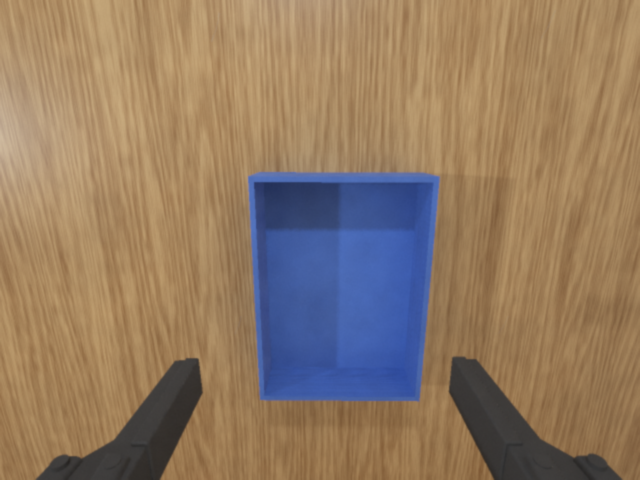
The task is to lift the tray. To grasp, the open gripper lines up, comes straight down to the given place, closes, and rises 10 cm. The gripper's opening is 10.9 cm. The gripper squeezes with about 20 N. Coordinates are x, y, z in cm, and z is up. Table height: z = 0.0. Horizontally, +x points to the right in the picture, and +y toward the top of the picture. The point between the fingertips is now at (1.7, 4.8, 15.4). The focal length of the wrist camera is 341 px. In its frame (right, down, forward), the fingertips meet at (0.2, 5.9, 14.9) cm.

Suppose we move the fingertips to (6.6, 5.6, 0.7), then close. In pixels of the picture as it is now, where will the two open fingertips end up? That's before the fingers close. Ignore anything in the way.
(318, 255) and (447, 254)

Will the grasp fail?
No.

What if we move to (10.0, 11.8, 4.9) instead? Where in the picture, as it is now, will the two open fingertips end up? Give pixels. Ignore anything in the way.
(367, 187) and (527, 186)

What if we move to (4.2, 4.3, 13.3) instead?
(266, 357) and (484, 356)

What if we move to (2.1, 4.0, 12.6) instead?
(229, 352) and (437, 351)
